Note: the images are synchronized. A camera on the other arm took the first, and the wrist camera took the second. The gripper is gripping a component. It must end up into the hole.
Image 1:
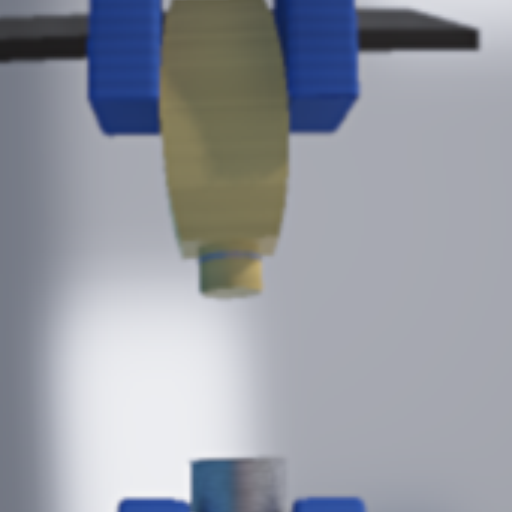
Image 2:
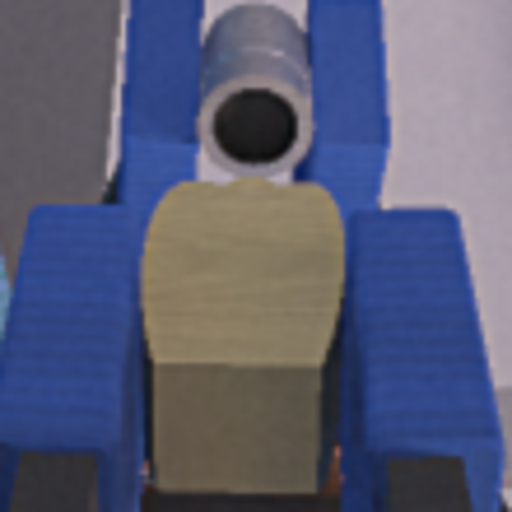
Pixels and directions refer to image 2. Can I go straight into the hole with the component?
No. Swing the component's tail end 3 degrees to the far side, pivoting on its tip. Then push it straight in.

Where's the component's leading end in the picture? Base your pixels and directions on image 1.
[231, 293]

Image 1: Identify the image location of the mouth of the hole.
[238, 458]

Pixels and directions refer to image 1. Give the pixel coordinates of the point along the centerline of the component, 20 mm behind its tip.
[224, 150]

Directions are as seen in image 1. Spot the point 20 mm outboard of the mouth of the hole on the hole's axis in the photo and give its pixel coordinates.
[234, 307]

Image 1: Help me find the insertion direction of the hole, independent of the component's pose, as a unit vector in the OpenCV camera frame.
[0.02, 0.98, -0.20]

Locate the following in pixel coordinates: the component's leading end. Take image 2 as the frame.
[252, 213]

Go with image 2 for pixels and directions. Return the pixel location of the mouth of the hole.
[255, 127]

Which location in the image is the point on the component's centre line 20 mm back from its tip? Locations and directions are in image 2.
[245, 306]

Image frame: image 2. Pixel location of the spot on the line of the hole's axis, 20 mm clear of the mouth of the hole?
[255, 208]

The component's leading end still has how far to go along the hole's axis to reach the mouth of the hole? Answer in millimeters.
22 mm

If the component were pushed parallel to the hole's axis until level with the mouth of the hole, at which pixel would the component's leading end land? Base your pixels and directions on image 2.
[251, 124]

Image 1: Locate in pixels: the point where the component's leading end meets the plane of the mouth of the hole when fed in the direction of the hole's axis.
[235, 458]
